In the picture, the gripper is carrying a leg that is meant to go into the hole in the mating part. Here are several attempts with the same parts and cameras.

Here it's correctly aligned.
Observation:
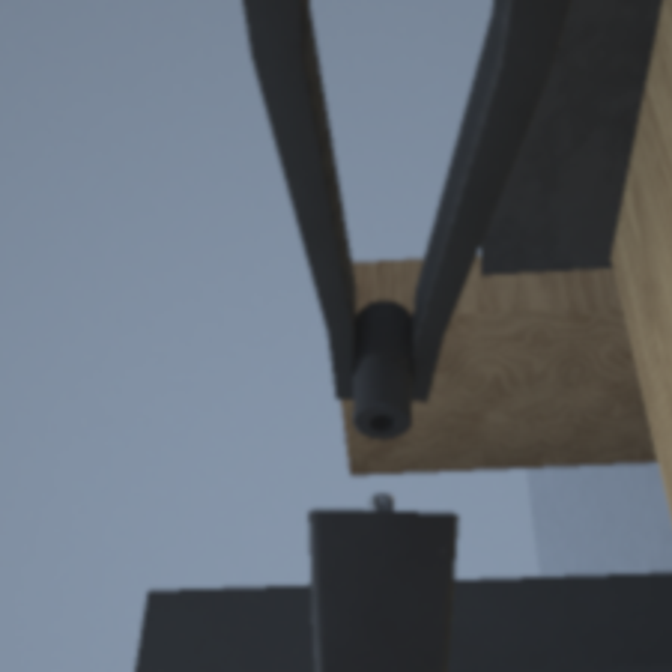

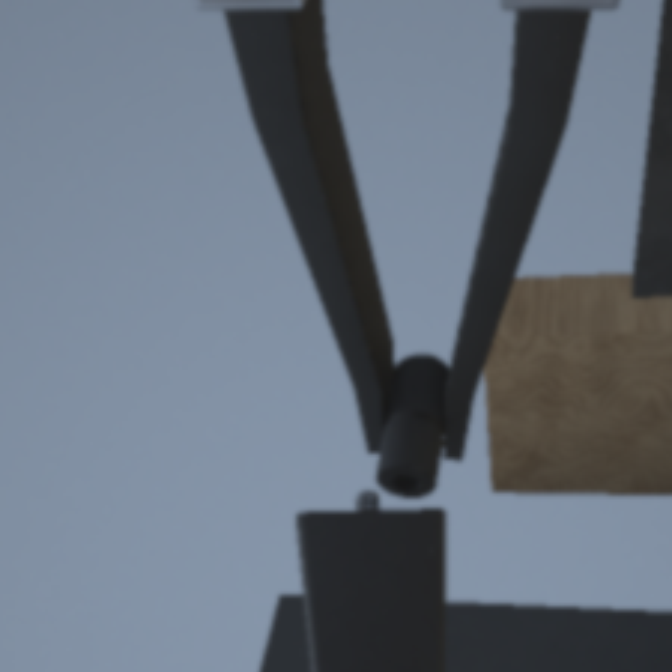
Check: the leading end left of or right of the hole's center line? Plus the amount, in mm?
Left, 8.4 mm

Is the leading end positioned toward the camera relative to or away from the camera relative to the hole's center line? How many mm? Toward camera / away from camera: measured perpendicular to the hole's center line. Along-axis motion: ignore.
Away, 0.9 mm

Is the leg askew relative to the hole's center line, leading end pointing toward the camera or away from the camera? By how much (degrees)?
0°

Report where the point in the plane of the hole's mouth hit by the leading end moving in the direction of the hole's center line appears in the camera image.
(370, 478)

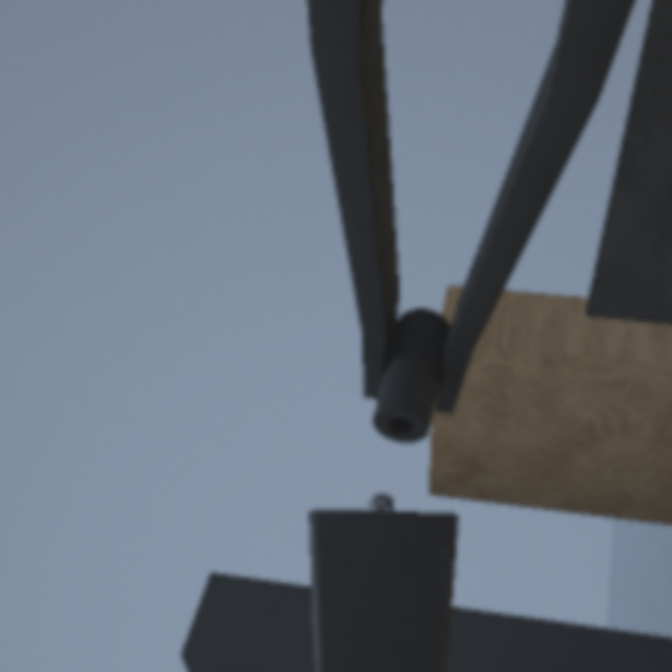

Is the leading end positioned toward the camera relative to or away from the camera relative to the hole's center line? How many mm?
Toward, 2.6 mm

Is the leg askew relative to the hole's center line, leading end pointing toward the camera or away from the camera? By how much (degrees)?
0°

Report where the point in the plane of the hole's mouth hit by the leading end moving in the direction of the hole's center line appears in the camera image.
(400, 420)

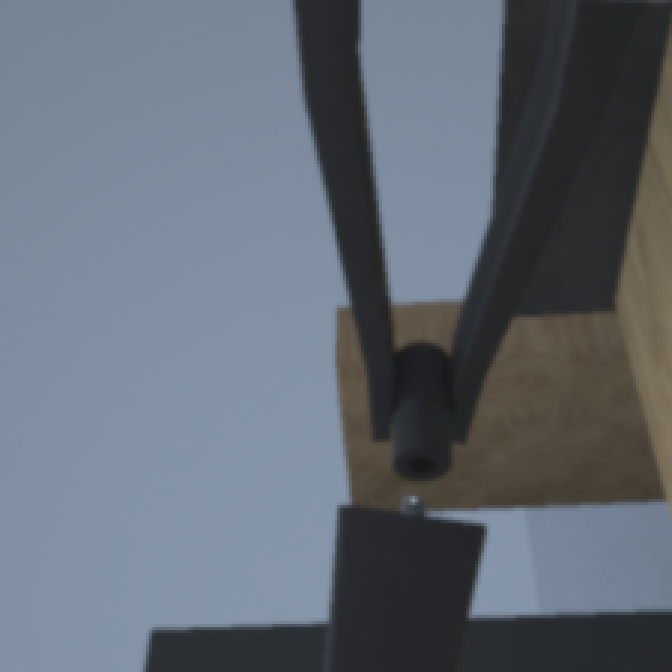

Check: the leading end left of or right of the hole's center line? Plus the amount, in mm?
Left, 1.9 mm

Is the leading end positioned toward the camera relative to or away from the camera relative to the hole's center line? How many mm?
Toward, 0.2 mm

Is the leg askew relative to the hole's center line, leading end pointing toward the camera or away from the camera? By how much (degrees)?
Toward, 1°

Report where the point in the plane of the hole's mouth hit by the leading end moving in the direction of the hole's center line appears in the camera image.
(414, 465)

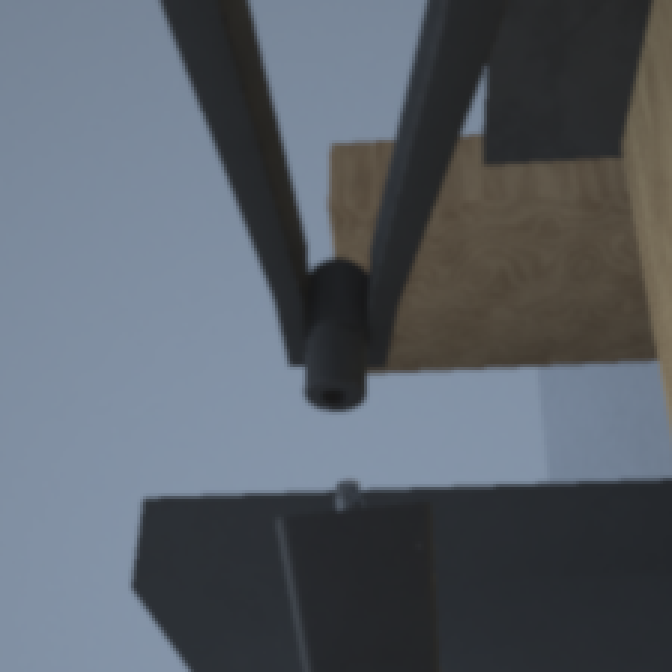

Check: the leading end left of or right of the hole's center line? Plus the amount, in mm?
Right, 3.4 mm

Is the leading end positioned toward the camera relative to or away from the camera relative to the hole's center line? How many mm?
Away, 0.8 mm

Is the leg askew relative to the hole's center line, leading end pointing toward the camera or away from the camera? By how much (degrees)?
Toward, 1°

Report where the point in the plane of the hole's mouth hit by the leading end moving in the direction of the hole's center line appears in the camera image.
(349, 399)

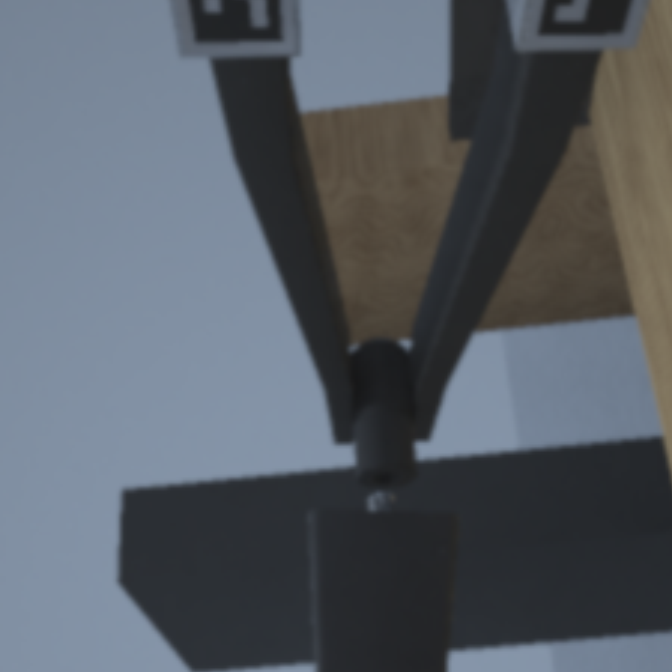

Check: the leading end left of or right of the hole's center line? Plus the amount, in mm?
Left, 1.5 mm

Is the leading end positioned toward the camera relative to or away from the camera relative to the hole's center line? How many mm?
Away, 0.3 mm

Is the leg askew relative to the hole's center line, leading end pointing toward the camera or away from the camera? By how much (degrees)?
Away, 10°

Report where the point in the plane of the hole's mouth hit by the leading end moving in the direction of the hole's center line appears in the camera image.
(380, 479)

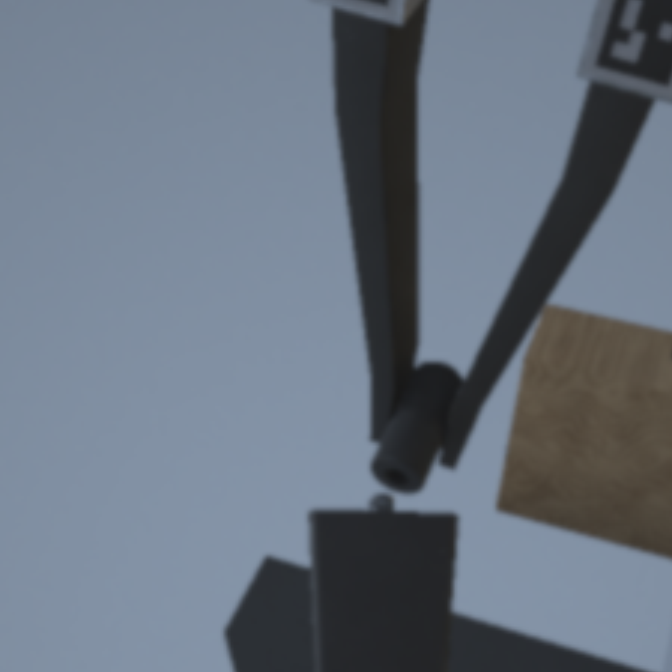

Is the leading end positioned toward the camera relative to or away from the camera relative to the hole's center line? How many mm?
Toward, 8.1 mm

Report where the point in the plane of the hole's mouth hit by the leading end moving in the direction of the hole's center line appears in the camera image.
(399, 459)

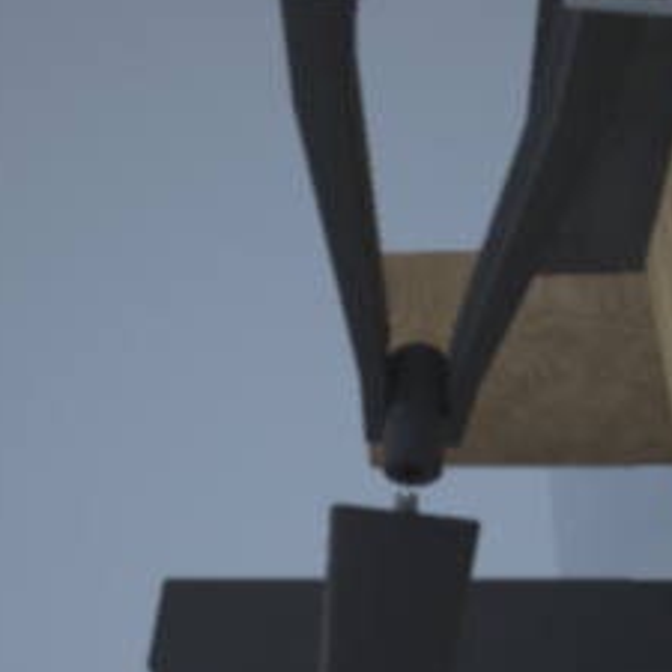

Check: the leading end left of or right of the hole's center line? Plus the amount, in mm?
Left, 1.1 mm

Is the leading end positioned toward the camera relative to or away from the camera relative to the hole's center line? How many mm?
Toward, 0.5 mm

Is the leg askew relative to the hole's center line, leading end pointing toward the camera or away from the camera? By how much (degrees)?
Toward, 1°

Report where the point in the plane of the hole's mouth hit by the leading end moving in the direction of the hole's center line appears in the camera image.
(408, 470)
